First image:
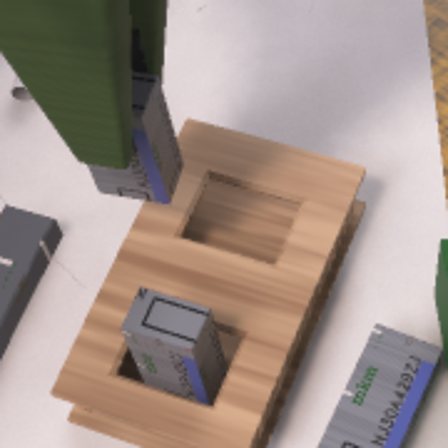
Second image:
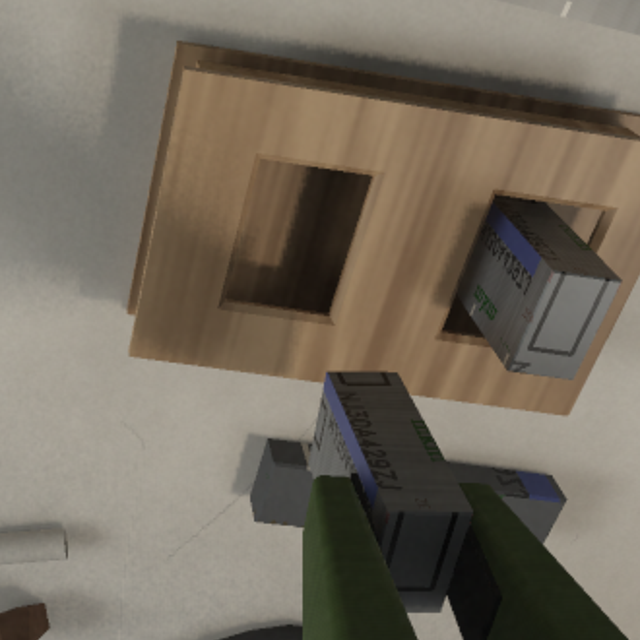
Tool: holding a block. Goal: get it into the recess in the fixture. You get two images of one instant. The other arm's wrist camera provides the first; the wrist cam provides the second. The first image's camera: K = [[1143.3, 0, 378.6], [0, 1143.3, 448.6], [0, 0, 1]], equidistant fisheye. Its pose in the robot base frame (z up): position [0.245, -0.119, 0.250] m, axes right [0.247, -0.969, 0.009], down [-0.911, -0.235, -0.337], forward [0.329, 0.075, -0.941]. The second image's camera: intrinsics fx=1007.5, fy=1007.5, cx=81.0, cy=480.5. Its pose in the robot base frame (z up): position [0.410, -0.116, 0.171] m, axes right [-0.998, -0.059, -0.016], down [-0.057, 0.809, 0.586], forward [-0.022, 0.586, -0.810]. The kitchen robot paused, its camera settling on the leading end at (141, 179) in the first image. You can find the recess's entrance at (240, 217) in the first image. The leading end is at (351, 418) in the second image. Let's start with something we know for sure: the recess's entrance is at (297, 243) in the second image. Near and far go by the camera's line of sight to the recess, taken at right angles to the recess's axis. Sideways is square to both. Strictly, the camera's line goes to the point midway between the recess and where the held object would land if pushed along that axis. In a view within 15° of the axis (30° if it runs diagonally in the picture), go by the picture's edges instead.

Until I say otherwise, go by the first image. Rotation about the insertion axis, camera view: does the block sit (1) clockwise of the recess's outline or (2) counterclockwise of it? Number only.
2
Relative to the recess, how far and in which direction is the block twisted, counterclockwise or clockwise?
It's twisted 7° counterclockwise.
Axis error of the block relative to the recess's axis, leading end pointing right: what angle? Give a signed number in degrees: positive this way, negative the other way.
1
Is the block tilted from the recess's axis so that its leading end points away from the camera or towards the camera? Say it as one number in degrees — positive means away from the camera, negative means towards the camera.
2
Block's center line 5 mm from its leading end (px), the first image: (137, 167)
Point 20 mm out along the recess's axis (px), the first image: (231, 171)
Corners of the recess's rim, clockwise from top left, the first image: (208, 174), (301, 200), (273, 263), (179, 235)
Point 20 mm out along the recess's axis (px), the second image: (320, 298)
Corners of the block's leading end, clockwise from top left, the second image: (326, 369), (396, 371), (374, 463), (307, 462)
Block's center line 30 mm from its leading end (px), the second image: (406, 544)
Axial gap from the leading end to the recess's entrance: 22.4 mm
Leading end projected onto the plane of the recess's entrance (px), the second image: (324, 347)
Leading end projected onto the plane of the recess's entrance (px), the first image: (158, 230)
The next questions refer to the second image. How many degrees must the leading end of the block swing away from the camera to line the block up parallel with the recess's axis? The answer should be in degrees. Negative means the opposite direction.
1
